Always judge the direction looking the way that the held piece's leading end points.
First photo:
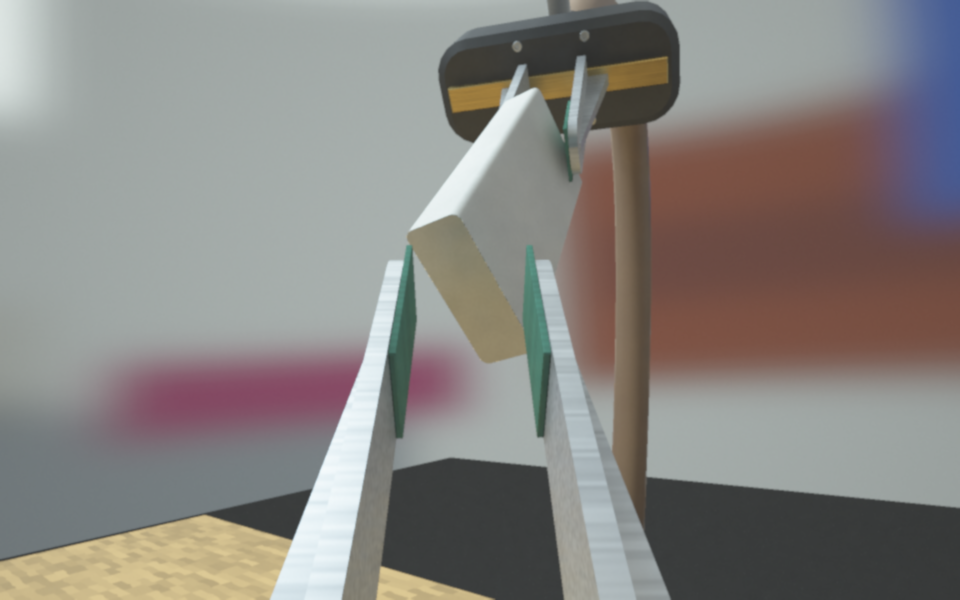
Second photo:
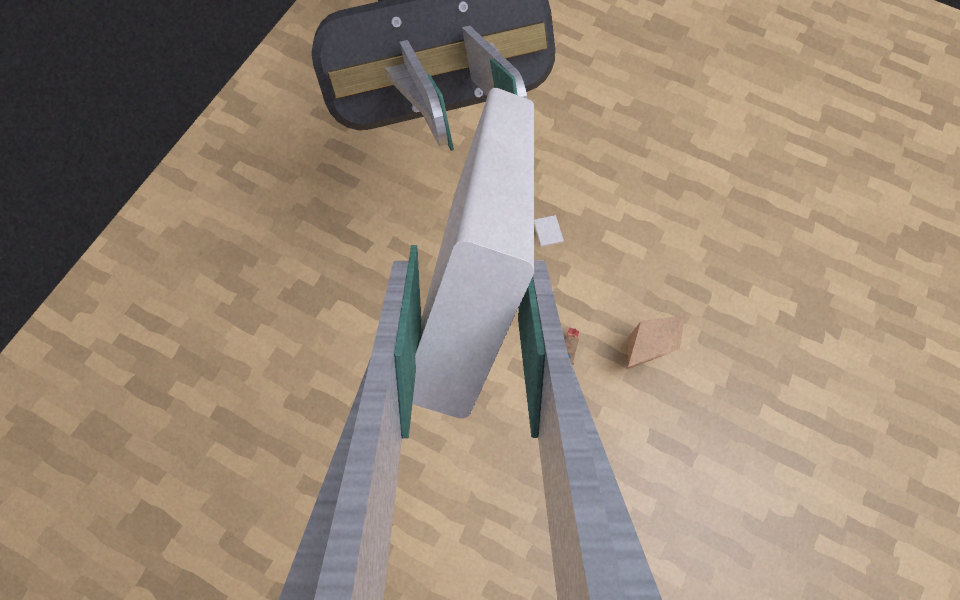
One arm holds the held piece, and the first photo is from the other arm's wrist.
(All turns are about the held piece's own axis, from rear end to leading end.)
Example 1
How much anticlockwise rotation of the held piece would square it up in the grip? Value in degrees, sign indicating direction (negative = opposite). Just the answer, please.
+18

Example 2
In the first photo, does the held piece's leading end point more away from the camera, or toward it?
Toward
